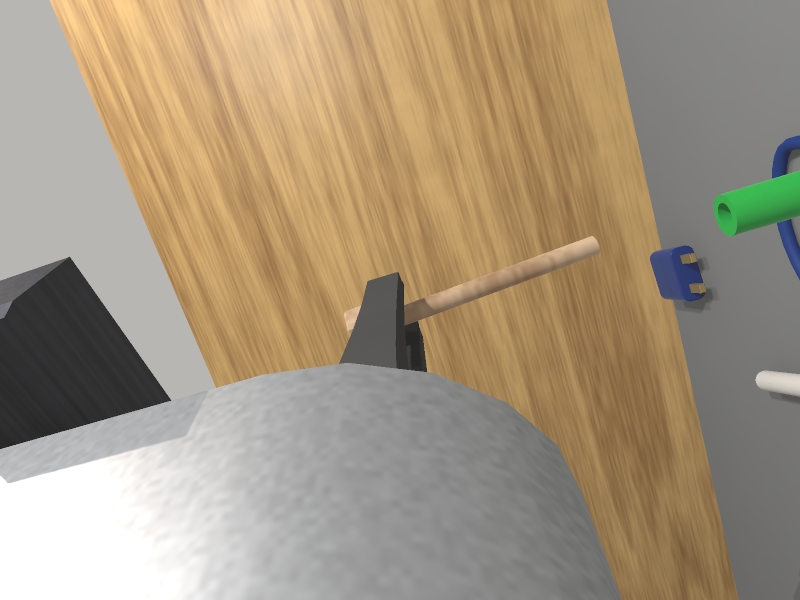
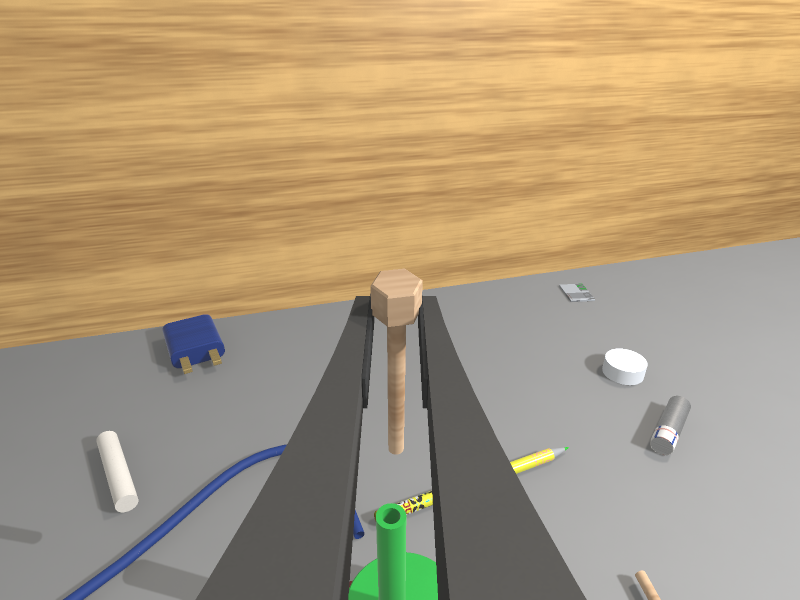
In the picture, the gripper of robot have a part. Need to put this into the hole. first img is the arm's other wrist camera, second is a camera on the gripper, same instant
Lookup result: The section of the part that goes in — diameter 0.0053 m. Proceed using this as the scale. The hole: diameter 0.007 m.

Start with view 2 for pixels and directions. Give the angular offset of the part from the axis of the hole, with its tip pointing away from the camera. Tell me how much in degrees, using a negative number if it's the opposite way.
8.3
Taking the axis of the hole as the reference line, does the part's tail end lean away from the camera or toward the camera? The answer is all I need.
Toward
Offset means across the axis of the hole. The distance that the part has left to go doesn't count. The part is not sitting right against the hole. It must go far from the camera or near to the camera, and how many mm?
Near to the camera, by 1.3 mm.
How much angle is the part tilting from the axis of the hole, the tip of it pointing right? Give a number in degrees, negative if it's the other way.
-0.3
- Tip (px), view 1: (594, 245)
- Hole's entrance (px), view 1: (724, 215)
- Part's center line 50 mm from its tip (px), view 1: (423, 308)
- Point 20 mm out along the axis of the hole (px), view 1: (647, 238)
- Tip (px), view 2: (396, 448)
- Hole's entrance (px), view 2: (391, 515)
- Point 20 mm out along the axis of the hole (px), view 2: (390, 478)
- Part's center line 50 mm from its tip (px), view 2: (396, 340)
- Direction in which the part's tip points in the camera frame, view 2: [-0.01, 0.78, 0.62]
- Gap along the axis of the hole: 33.5 mm
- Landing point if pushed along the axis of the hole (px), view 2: (396, 512)
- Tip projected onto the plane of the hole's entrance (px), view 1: (721, 207)
